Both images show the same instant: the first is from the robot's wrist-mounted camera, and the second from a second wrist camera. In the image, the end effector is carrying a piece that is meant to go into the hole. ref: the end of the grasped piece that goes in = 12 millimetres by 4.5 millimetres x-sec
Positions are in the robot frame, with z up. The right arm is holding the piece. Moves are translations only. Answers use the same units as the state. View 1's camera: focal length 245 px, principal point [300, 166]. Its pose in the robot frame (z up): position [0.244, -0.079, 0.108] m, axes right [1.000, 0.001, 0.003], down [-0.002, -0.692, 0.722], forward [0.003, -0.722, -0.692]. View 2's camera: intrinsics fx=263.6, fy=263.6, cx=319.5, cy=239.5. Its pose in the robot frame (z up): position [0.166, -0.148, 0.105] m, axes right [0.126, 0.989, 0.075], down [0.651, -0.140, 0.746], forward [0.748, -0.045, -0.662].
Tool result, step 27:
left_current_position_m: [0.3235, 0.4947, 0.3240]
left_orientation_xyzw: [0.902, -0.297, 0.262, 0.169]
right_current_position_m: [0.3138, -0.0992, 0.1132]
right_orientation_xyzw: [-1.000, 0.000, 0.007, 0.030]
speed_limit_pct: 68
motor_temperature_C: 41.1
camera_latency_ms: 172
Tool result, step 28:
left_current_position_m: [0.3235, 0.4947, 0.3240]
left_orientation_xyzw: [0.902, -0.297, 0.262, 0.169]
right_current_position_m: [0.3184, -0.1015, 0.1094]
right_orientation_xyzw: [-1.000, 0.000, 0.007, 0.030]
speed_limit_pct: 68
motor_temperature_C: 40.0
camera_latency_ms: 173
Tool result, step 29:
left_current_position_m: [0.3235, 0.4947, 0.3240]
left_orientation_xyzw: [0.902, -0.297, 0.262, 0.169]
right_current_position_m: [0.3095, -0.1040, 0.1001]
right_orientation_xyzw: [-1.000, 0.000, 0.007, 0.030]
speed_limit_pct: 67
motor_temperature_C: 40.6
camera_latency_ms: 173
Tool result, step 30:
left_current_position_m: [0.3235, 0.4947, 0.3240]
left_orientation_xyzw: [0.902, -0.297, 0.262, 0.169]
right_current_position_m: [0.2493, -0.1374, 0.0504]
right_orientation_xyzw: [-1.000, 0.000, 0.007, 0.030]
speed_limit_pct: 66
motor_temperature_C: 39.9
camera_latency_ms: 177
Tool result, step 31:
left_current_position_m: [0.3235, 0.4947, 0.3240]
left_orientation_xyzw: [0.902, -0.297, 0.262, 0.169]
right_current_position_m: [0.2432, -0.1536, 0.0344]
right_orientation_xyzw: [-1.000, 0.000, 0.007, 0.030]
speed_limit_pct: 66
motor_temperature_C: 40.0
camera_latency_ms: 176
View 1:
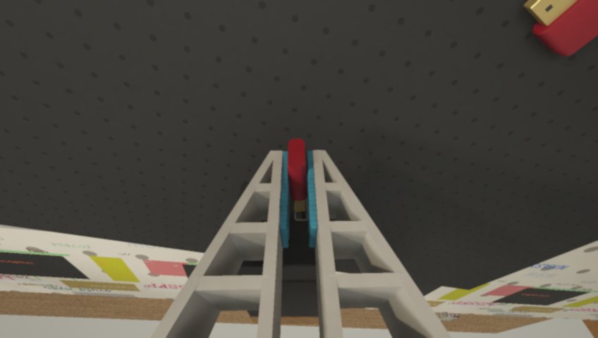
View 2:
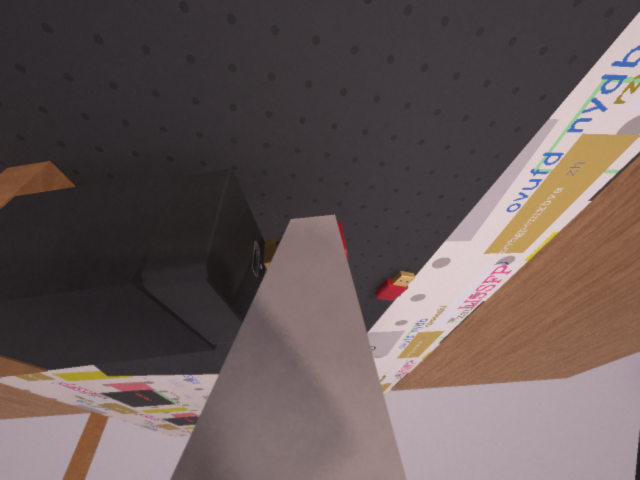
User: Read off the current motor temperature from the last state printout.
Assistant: 40.0 C
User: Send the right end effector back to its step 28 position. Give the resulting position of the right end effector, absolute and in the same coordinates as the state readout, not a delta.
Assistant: [0.3184, -0.1015, 0.1094]
